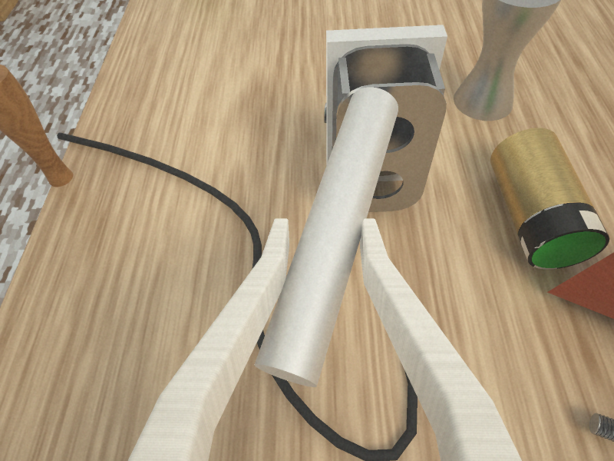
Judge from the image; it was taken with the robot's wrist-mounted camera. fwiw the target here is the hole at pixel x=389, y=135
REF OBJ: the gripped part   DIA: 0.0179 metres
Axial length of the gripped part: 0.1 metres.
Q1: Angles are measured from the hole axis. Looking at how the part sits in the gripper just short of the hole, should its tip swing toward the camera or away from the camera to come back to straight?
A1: Its tip should swing 3° away from the camera.
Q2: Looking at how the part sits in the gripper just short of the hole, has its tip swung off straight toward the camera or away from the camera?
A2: Its tip has swung 3° toward the camera.
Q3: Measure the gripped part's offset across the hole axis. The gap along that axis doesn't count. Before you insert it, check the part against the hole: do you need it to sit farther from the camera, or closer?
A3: Farther
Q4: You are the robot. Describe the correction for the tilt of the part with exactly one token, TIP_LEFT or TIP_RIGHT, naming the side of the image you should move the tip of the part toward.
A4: TIP_LEFT
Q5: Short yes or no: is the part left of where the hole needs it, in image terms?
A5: Yes
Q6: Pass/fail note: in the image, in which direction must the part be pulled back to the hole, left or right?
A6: Right
